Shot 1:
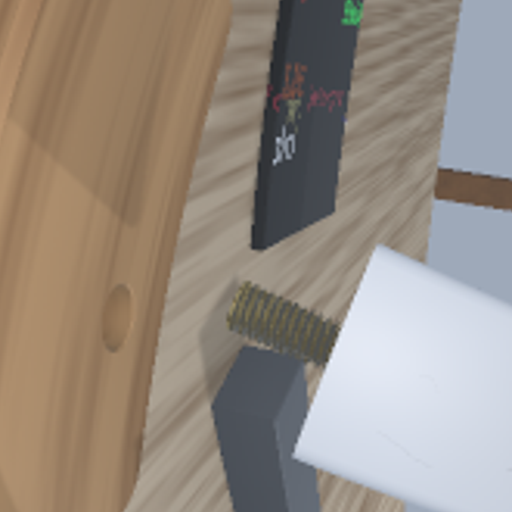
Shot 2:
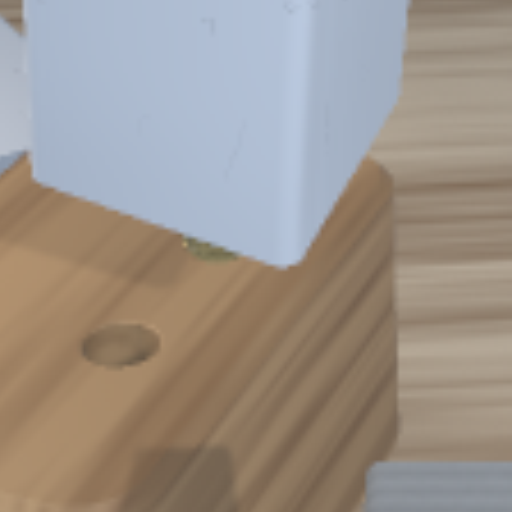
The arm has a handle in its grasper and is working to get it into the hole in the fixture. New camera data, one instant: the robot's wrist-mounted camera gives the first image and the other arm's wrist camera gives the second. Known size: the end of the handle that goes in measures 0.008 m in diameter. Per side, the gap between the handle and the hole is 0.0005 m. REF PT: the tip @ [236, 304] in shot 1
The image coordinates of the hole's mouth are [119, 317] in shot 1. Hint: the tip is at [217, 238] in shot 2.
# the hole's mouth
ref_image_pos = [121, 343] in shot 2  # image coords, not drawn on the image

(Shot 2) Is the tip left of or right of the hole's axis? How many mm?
12.0 mm right
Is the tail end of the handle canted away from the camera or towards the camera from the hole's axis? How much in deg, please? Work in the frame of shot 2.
16.6 deg towards
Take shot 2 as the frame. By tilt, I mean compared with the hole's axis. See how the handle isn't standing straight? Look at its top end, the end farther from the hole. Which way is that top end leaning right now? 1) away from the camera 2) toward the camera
2
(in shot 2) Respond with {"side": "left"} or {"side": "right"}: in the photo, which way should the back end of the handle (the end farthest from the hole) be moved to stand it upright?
{"side": "left"}
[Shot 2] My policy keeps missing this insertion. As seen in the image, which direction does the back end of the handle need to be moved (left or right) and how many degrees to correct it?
Left, 3.4 degrees
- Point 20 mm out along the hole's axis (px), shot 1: [250, 345]
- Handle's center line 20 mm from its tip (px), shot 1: [362, 360]
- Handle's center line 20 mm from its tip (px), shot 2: [220, 104]
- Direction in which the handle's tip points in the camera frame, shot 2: [-0.12, 0.65, 0.75]
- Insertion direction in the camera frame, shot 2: [0.00, 0.84, 0.55]
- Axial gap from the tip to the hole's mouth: 13.0 mm
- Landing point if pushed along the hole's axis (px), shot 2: [225, 336]
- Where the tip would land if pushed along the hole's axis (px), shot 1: [158, 289]
